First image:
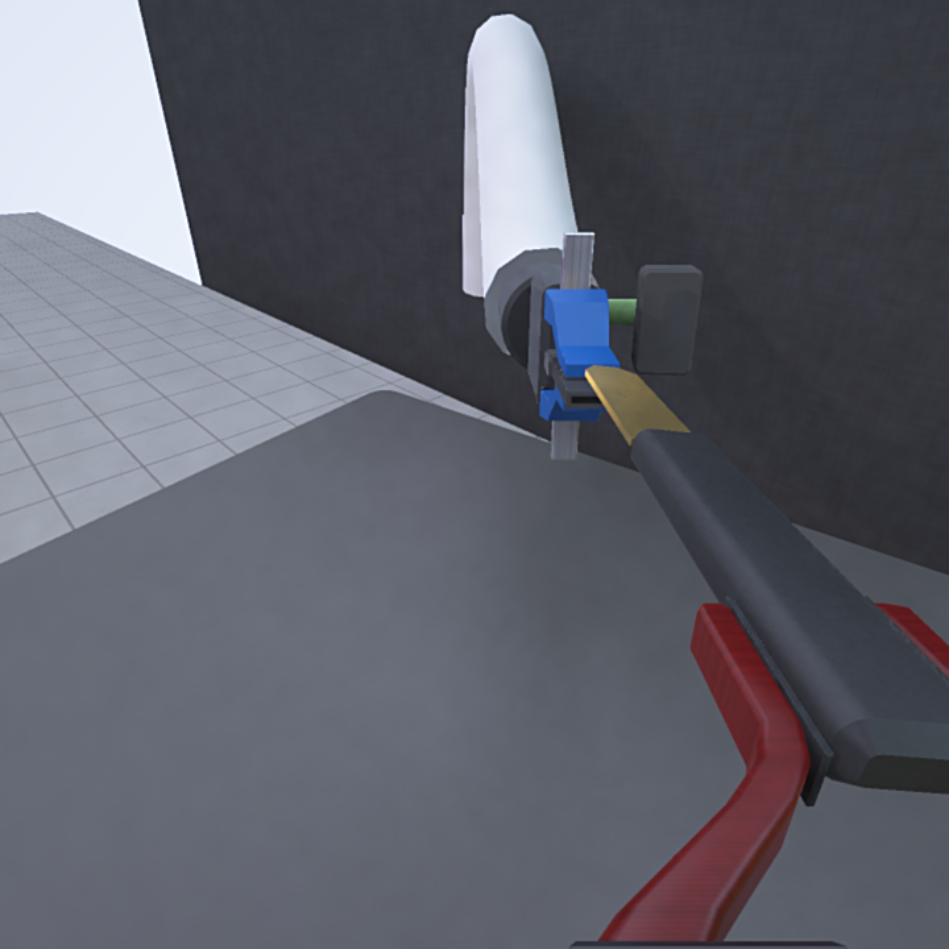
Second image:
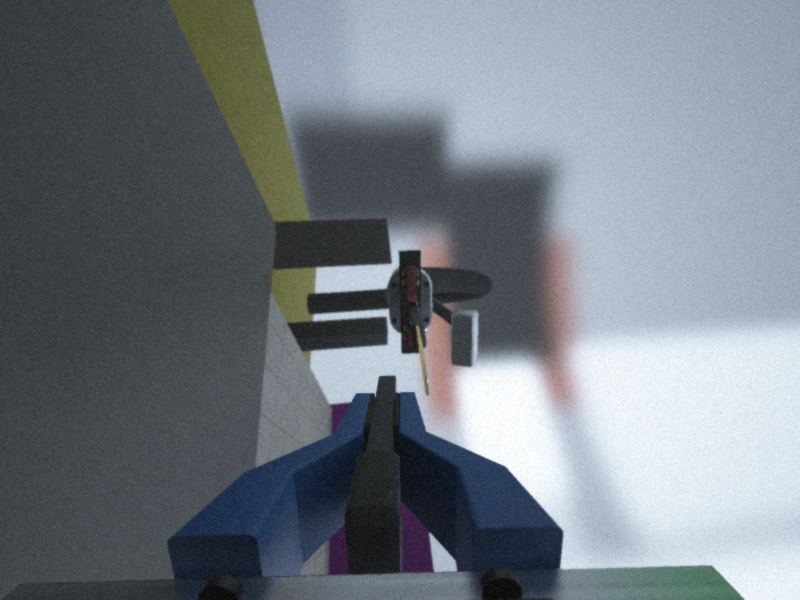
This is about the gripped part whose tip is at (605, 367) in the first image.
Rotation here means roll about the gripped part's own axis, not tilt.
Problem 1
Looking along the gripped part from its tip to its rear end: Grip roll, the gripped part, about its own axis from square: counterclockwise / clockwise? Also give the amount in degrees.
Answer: Counterclockwise, 6 degrees
